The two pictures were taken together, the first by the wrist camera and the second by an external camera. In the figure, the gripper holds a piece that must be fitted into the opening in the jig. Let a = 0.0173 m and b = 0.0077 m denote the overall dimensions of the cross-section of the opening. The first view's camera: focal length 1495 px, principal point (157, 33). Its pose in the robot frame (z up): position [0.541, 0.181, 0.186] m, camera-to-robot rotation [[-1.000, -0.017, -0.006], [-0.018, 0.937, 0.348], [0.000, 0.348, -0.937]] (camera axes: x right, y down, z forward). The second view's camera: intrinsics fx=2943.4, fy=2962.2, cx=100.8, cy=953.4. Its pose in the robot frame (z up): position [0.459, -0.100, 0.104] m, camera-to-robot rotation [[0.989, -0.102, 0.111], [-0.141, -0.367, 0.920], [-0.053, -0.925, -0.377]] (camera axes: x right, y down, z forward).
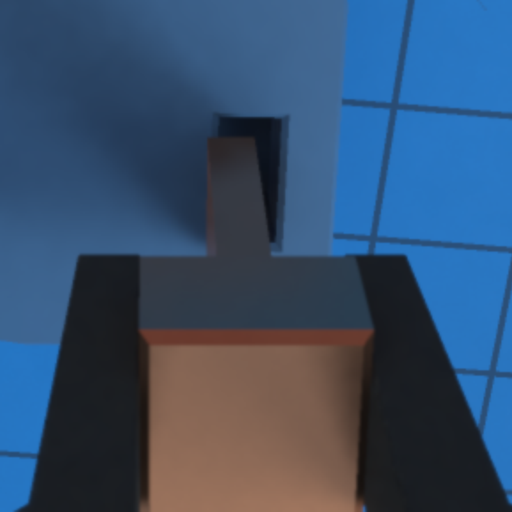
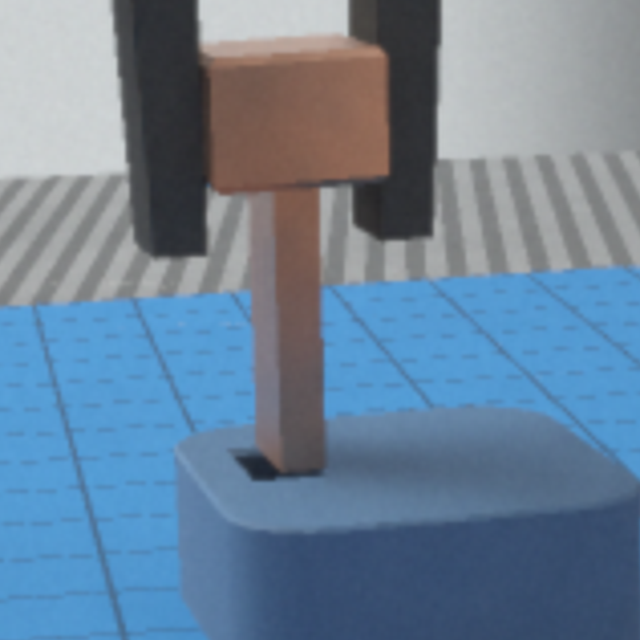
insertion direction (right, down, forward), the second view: [0.05, 0.92, 0.38]

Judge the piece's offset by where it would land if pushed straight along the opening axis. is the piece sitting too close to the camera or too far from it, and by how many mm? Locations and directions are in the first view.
too far from the camera, 1 mm

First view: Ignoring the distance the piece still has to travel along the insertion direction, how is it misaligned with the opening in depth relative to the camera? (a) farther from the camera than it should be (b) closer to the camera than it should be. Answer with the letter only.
a
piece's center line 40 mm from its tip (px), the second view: (281, 130)
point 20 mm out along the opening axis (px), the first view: (258, 263)
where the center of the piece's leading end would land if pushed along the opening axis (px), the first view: (229, 193)
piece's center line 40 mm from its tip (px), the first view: (248, 375)
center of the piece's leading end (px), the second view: (290, 457)
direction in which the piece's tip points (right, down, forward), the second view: [0.05, 0.92, 0.38]

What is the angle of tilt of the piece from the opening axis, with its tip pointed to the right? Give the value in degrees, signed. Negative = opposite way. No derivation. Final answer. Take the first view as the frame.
0

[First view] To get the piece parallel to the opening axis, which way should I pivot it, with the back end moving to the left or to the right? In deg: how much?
0 degrees
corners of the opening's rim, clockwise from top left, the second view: (233, 450), (292, 445), (319, 474), (258, 479)

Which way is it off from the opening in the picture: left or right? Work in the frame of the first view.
Left

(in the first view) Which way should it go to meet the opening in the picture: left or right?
Right
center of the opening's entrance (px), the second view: (275, 462)
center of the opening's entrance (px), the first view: (247, 183)
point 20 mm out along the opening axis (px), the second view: (270, 301)
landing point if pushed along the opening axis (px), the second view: (290, 458)
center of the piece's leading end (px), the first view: (229, 193)

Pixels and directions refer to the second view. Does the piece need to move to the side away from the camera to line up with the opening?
No
